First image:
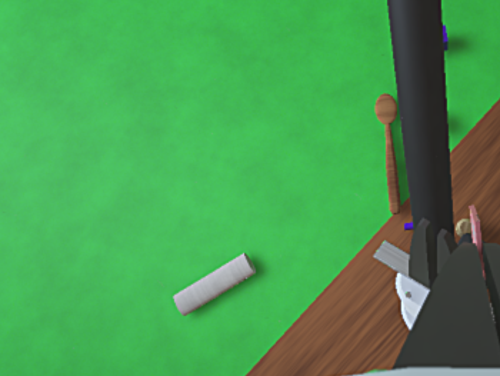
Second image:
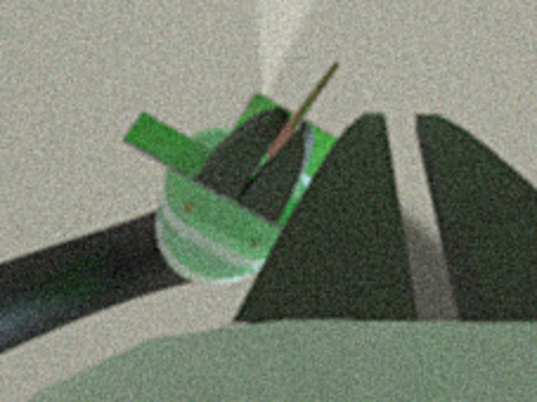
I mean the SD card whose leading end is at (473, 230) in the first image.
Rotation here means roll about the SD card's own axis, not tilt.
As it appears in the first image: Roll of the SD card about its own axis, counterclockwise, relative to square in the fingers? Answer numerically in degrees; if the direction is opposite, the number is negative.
6
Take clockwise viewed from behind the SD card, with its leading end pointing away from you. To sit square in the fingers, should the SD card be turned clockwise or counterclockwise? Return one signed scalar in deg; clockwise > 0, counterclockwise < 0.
6
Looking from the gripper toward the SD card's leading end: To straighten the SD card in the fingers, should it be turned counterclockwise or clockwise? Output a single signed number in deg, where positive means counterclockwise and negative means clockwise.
-6
